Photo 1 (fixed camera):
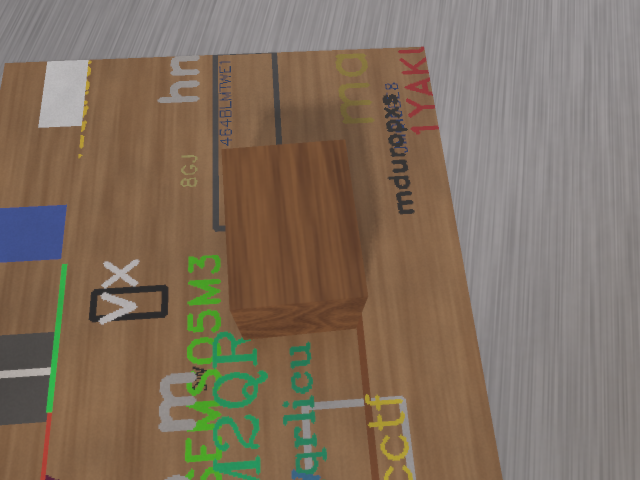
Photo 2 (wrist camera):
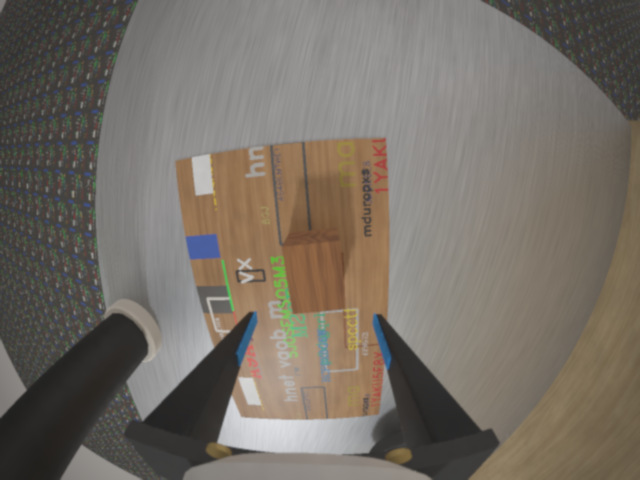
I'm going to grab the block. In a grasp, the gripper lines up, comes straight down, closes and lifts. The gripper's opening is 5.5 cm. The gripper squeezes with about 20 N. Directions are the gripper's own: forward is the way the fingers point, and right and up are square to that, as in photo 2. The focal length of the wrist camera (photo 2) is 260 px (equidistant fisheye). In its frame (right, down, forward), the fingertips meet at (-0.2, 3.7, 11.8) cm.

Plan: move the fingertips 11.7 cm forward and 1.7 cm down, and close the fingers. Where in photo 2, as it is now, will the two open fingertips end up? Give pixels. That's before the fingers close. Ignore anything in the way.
(287, 264) and (347, 265)

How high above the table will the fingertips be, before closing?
1.5 cm

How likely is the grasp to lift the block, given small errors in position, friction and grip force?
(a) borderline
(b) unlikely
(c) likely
c

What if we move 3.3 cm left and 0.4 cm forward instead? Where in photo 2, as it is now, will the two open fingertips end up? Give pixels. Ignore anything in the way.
(197, 307) and (302, 314)

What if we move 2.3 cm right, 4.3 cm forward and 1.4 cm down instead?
(308, 300) and (392, 300)

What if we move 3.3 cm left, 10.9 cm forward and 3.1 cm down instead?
(251, 281) and (311, 283)

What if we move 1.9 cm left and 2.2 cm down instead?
(227, 348) and (332, 354)

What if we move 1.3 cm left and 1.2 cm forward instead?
(238, 303) and (343, 306)

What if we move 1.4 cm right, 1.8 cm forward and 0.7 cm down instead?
(290, 311) and (389, 311)

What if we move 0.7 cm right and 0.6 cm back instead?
(268, 324) and (389, 325)

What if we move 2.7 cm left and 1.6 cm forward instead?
(216, 298) and (316, 302)
